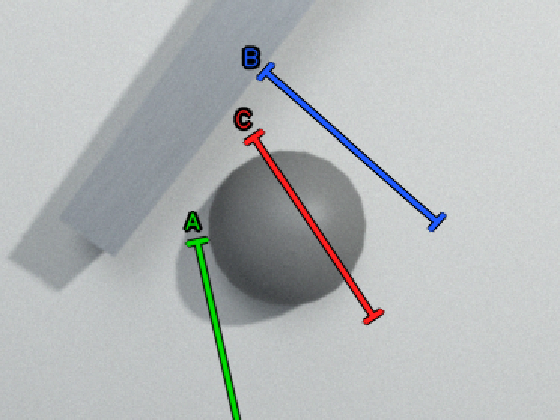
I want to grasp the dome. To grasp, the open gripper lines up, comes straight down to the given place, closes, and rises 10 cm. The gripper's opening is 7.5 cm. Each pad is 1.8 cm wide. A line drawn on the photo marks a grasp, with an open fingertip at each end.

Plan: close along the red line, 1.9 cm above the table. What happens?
It slips out of the fingers as they lift.
